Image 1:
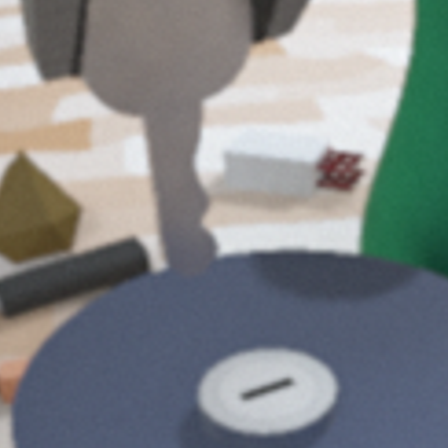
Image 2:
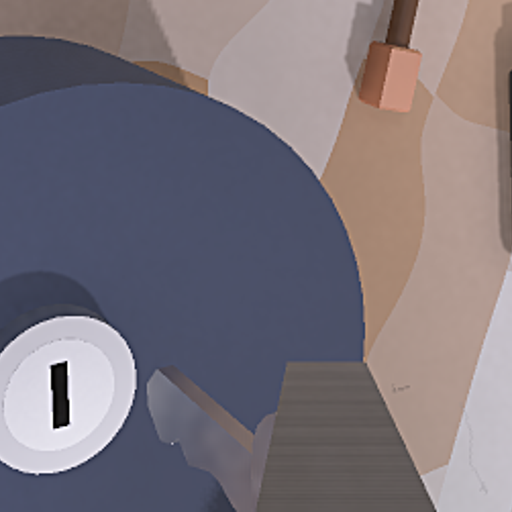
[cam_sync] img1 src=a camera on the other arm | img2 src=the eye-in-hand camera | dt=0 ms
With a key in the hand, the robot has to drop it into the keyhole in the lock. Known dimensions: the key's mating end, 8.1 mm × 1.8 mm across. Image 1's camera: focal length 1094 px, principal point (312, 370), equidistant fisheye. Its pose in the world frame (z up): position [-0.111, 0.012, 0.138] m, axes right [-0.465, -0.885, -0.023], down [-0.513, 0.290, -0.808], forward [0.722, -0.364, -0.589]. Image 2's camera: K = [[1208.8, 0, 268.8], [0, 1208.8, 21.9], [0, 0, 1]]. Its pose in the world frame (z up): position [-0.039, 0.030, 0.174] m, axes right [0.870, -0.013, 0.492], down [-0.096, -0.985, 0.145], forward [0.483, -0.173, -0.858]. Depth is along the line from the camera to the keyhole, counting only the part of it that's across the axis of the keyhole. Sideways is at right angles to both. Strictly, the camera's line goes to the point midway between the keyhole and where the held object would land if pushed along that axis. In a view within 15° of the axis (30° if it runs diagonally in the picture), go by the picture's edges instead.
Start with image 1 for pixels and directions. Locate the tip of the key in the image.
(193, 272)
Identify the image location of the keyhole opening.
(267, 389)
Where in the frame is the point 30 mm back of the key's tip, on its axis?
(168, 65)
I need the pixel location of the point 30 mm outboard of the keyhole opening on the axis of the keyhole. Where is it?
(257, 205)
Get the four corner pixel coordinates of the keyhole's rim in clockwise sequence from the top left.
(238, 394), (289, 377), (296, 384), (244, 401)
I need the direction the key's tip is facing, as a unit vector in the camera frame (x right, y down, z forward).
[0.05, 0.79, 0.61]
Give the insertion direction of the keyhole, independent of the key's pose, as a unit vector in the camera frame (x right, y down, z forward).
[0.02, 0.81, 0.59]
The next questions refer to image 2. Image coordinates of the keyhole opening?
(60, 395)
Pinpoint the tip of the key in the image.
(155, 392)
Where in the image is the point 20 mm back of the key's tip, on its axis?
(241, 474)
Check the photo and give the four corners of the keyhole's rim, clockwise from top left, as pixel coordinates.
(50, 364), (67, 360), (69, 424), (53, 429)
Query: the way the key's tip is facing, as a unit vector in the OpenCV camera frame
[-0.48, -0.11, 0.87]
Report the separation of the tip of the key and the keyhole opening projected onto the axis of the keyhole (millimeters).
20.5 mm
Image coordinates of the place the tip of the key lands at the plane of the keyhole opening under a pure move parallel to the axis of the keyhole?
(85, 323)
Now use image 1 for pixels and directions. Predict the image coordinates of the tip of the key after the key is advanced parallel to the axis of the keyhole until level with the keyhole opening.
(205, 393)
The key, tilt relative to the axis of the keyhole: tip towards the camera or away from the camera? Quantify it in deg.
Away, 1°
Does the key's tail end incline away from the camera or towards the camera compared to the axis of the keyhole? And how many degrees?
Towards, 1°
